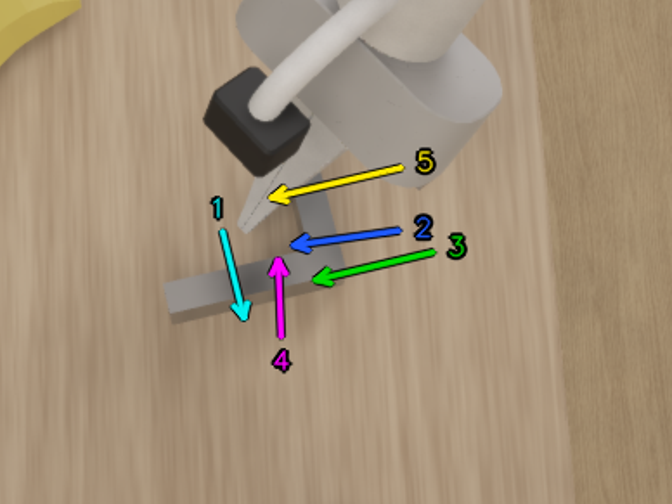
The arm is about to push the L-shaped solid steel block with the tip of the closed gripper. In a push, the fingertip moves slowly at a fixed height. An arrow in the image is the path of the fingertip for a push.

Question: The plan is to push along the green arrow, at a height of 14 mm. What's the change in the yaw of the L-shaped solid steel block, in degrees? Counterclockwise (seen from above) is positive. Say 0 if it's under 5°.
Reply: -13
